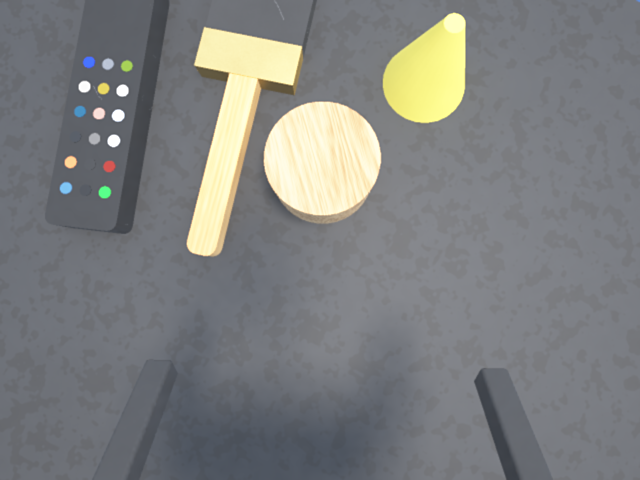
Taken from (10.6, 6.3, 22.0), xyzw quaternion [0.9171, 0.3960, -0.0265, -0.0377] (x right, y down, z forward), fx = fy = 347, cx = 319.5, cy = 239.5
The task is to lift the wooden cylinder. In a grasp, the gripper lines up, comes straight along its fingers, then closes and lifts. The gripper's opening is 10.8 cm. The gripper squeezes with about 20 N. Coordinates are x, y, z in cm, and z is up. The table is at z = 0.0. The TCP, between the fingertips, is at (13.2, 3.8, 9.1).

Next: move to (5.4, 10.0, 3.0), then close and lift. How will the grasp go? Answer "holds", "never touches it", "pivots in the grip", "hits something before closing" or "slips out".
holds

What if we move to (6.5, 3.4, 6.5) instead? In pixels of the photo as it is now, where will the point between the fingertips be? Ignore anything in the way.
(215, 247)

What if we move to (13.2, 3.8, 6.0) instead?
(325, 350)

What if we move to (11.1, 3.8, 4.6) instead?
(296, 313)

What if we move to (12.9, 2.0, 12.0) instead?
(268, 439)
